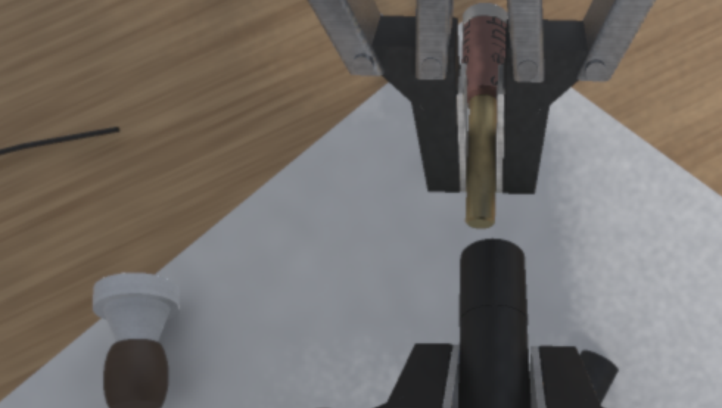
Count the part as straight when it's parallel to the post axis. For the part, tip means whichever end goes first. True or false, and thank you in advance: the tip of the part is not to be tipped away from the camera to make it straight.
True
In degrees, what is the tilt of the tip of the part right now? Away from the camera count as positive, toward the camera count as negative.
+19°
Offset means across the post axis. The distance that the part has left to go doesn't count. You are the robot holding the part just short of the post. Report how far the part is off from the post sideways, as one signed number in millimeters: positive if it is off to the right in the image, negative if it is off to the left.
+3.5 mm
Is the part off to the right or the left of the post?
It's off to the right.
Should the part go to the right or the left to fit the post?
It should go to the left.
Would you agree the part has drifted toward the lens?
Yes
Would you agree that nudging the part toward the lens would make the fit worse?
Yes
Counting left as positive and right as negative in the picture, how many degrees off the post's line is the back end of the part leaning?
-2°
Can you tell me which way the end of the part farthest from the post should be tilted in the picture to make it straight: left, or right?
Left
